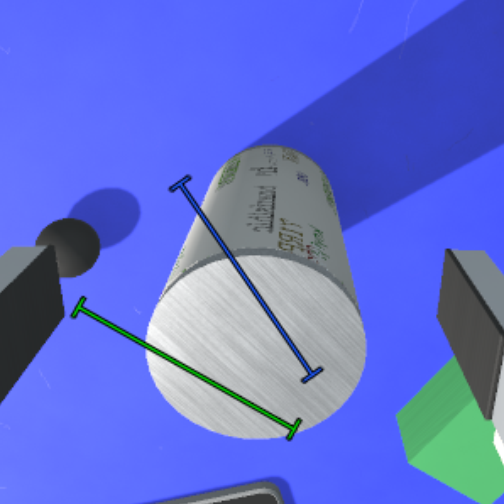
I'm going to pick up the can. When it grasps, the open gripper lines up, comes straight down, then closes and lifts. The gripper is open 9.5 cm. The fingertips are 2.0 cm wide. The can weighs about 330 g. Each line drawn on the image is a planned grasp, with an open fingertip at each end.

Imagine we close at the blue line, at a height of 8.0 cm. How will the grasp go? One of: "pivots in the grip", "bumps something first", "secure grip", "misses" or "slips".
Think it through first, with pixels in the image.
Open fingertips: [180, 183] and [312, 374]
Way in: clear.
The fingers overlap it by 4.2 cm from their tips.
Width at the pads: 6.5 cm
Once gripped, the pads press on it head-on.
Weight: about 330 g
Center of mass: [265, 259], 0.5 cm horizontally from the middle of where it's gripped
The pads can hold that.
Answer: secure grip
